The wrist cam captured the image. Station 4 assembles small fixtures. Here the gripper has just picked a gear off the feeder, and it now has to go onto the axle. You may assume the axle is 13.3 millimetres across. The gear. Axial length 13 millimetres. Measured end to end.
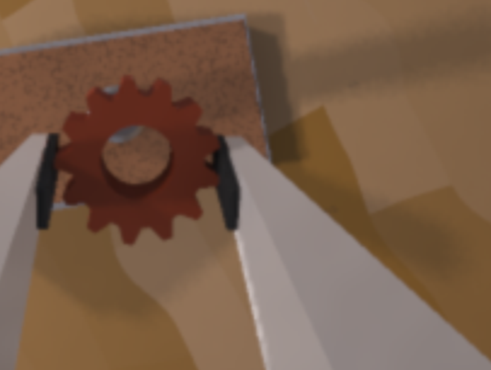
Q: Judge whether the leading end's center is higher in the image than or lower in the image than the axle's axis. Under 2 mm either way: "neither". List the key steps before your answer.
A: Leading end at [136, 150], axle at [118, 113]
Gap along the axis ≈ 16.3 mm
Pushed straight on, it lands at [130, 147]
Its miss has a component of 34.2 px toward the bottom of the picture
Scale that way ≈ 4.36 px/mm
Offset = 34.2 / 4.36 = 7.8 mm
Answer: Lower

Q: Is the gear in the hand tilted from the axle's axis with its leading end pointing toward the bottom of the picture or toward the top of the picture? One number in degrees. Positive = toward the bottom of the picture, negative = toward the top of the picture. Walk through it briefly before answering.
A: Leading end at [136, 150]
10 mm back along its center line: [137, 159]
If it were straight, that would be at [140, 151]
The difference has a component of 7.4 px toward the bottom of the picture
At about 5.25 px/mm, that's 7.4 / 5.25 = 1.4 mm
Its back end leans asin(1.4 / 10) = 8° that way, so its leading end points toward the top of the picture
Answer: -8
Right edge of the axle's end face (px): [141, 113]
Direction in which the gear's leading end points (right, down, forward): [-0.01, -0.03, 1.00]
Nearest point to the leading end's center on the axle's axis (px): [123, 112]
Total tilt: 9 degrees
